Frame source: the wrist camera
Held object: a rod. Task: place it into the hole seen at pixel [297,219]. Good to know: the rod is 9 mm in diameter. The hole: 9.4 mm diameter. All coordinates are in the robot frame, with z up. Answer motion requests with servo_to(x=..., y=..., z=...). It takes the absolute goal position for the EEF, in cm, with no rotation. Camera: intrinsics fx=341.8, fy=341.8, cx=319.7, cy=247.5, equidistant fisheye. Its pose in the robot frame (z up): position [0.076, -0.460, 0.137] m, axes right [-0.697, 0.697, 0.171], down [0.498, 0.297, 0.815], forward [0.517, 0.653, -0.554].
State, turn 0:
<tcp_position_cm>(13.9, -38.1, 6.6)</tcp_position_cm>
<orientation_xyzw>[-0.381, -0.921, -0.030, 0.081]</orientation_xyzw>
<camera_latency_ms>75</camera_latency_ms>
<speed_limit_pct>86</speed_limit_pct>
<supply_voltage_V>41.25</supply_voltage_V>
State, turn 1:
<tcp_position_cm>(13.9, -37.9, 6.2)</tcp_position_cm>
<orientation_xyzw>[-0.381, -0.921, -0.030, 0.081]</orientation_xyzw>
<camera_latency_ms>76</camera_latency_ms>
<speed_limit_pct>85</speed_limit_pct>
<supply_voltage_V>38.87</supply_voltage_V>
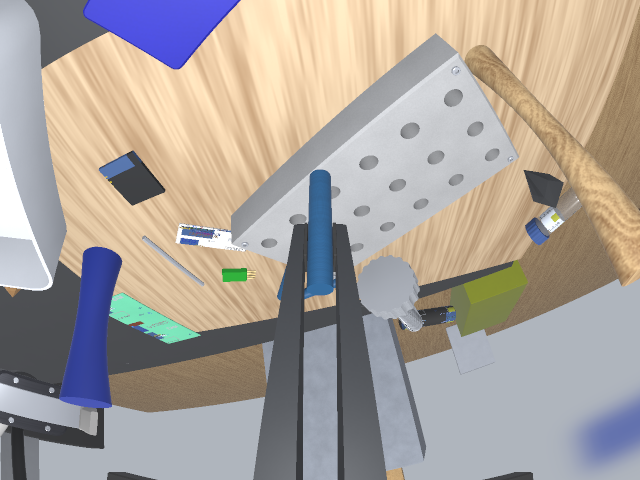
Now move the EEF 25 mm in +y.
servo_to(x=13.9, y=-35.4, z=6.2)
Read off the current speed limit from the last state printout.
85%
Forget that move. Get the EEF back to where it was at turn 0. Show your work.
Now at (13.9, -37.9, 6.2)
Move by (0.0, -0.2, 0.4)
x: 13.9 + 0.0 = 13.9
y: -37.9 - 0.2 = -38.1
z: 6.2 + 0.4 = 6.6
Answer: servo_to(x=13.9, y=-38.1, z=6.6)
